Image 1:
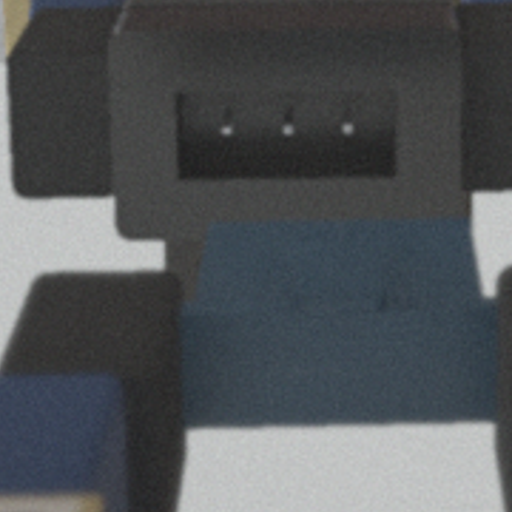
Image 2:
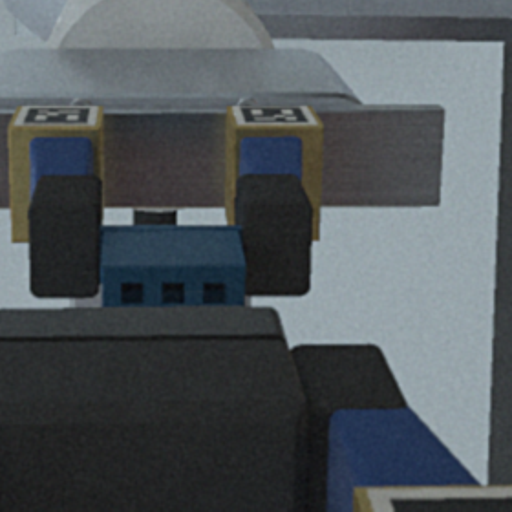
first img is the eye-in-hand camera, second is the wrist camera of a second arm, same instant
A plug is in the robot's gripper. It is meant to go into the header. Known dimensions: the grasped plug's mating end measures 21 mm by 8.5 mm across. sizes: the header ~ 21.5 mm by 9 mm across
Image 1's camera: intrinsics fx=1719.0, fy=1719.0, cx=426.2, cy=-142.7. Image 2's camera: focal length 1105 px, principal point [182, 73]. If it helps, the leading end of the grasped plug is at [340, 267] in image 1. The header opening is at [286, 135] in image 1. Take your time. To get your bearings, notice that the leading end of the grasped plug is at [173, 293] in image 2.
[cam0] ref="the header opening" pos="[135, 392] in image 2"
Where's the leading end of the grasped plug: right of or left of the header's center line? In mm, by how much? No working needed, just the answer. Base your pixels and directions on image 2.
right, 5 mm
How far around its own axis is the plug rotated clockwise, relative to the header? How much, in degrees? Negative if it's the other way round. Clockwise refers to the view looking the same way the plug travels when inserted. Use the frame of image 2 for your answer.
0
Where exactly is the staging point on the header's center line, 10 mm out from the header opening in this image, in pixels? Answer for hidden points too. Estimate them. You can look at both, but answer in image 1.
[283, 174]
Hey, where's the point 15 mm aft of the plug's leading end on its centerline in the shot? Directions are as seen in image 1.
[340, 358]
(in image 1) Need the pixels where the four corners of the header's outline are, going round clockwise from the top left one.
[174, 92], [397, 89], [397, 177], [177, 180]
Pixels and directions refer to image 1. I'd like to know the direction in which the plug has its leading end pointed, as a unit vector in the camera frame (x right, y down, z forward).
[-0.05, -0.21, 0.98]
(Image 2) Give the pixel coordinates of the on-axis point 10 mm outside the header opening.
[135, 354]
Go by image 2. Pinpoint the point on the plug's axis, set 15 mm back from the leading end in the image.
[170, 255]
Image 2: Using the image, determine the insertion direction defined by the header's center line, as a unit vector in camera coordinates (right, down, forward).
[0.04, 0.20, -0.98]
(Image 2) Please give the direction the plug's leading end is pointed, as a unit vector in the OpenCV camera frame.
[0.04, 0.20, -0.98]
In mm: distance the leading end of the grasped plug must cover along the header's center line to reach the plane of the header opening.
30 mm
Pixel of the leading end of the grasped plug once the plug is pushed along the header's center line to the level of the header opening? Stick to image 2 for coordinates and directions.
[180, 391]
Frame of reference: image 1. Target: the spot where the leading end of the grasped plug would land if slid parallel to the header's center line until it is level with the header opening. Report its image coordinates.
[341, 135]
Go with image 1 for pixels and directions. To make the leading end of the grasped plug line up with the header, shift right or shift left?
left
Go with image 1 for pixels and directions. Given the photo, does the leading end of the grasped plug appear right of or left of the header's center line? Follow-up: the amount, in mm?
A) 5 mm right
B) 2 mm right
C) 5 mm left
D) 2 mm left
A
